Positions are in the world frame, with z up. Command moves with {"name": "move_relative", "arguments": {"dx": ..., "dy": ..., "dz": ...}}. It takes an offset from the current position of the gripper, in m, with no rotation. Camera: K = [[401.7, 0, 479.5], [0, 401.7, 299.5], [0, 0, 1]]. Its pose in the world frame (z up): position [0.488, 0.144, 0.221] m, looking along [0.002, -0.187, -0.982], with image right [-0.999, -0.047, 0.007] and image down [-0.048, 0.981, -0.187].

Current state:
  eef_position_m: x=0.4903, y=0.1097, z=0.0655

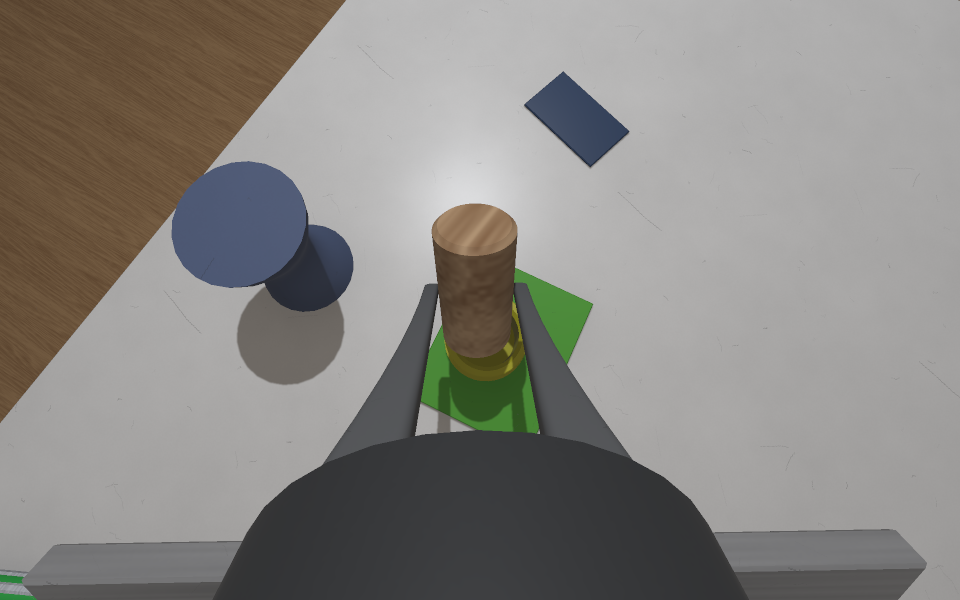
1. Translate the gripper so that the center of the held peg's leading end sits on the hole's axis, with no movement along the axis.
{"name": "move_relative", "arguments": {"dx": -0.0047, "dy": -0.0012, "dz": 0.0000}}

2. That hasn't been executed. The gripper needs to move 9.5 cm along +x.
{"name": "move_relative", "arguments": {"dx": 0.0950, "dy": 0.0000, "dz": 0.0000}}
